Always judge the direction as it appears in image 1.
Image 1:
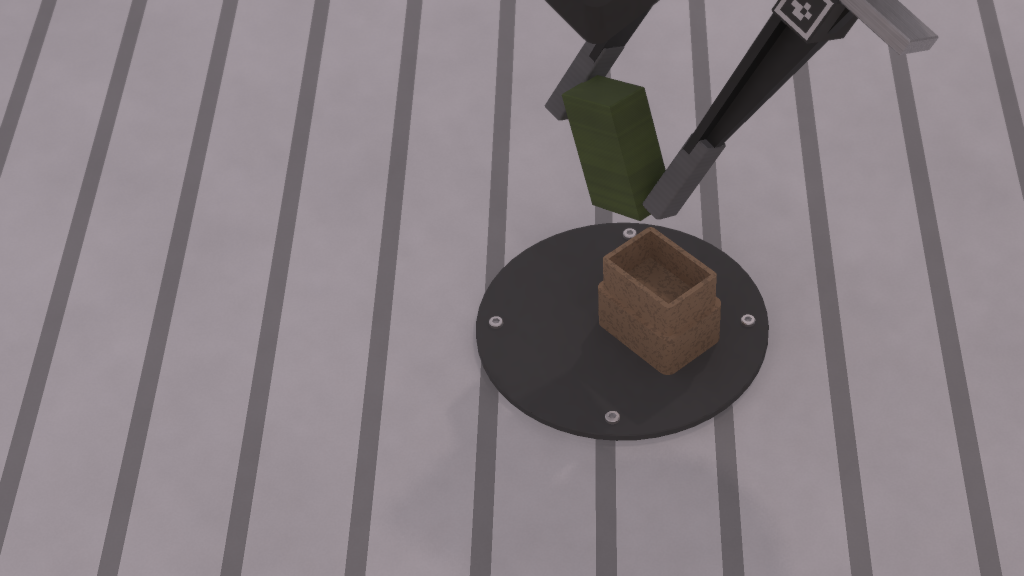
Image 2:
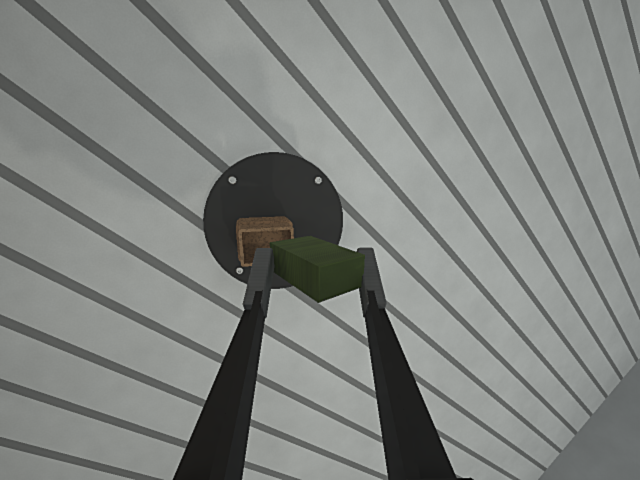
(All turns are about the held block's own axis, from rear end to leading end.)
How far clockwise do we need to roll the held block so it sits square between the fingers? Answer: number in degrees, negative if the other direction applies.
0
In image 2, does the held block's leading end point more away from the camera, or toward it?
away
